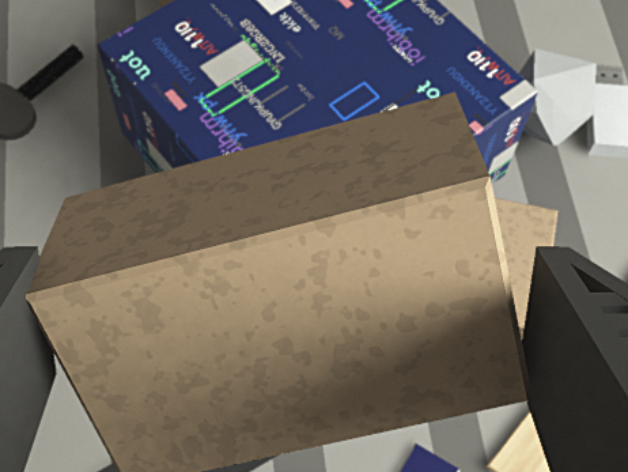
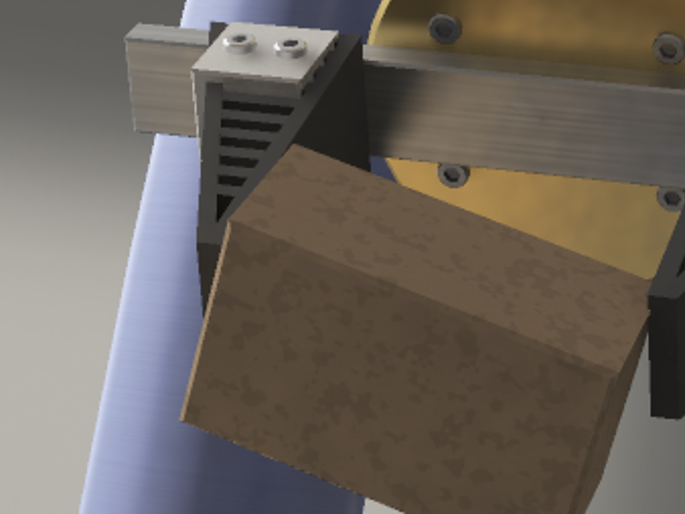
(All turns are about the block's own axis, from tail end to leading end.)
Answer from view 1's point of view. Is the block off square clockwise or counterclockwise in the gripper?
counterclockwise

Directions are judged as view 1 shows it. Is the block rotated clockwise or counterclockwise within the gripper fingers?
counterclockwise

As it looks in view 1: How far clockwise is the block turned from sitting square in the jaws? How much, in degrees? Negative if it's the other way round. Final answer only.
-16
